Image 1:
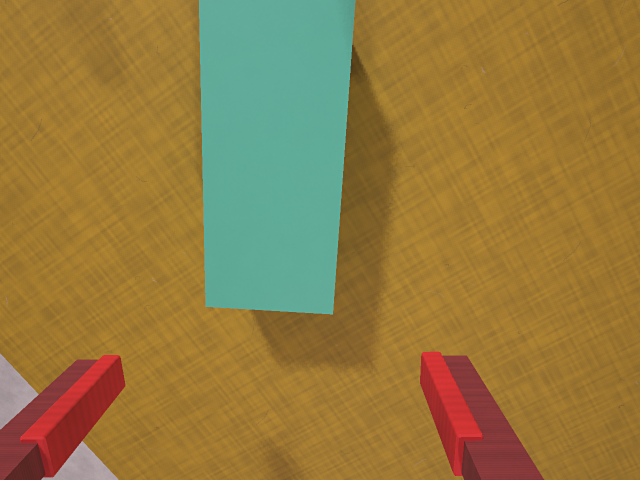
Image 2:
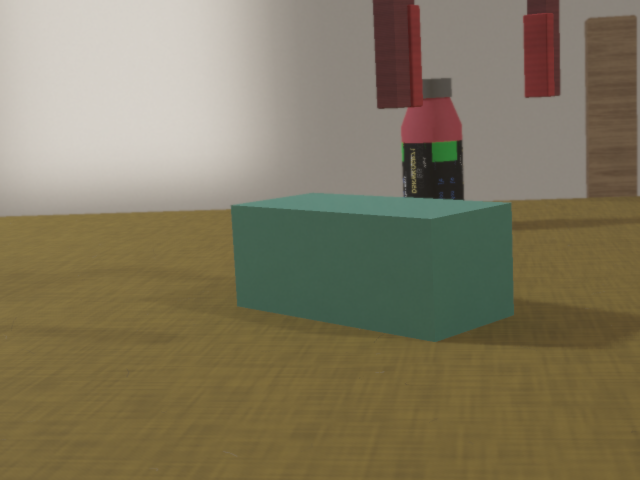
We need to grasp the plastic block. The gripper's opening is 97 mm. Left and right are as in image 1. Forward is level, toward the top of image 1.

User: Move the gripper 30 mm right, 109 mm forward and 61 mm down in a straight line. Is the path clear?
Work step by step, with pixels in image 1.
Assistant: Path of the gripper's tip: (270, 369) to (356, 43)
Height above the table: 93 mm to 32 mm
After 93 mm, a finger hits the plastic block at (208, 139).
Answer: No
